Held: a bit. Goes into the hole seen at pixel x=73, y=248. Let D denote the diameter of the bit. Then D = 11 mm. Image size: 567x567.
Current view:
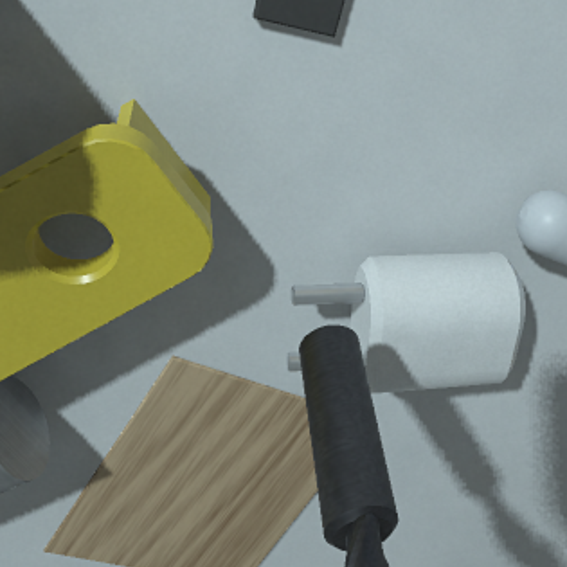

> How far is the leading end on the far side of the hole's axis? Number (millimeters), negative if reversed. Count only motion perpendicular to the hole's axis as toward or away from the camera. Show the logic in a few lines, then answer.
Leading end at (328, 341), hole at (73, 248)
Gap along the axis ≈ 19.6 mm
Pushed straight in, it lands at (314, 277)
Its miss has a component of 35.4 px further from the camera
Scale that way ≈ 4.26 px/mm
Offset = 35.4 / 4.26 = 8.3 mm
Answer: 8.3
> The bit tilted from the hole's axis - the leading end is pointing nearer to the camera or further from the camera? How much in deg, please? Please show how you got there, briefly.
If it were straight, the bit would be seen about 42° from end-on
It's seen about 49° from end-on
Its back end leans 49 - 42 = 7° further from the camera, so its leading end points nearer to the camera
Answer: nearer, 7°
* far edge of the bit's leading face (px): (326, 357)
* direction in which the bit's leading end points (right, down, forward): [-0.22, -0.57, 0.79]
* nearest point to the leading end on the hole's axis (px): (54, 317)
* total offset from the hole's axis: 45.8 mm
